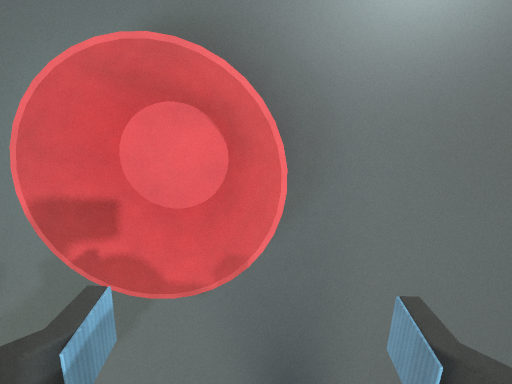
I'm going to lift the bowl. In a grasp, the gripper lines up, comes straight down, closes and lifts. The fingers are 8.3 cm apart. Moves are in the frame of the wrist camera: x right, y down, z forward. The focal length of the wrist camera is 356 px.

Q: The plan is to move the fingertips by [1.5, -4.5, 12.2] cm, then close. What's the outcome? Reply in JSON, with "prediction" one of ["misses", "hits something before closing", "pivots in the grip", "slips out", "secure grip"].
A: {"prediction": "pivots in the grip"}

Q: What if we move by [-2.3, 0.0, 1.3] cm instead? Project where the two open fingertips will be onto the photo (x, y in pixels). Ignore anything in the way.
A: [60, 300] and [307, 308]

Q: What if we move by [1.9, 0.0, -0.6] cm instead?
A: [173, 321] and [468, 331]

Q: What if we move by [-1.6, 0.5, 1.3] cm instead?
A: [83, 314] and [329, 322]

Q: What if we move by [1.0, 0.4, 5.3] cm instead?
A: [183, 281] and [368, 287]

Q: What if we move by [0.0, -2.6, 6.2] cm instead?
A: [166, 214] and [341, 220]
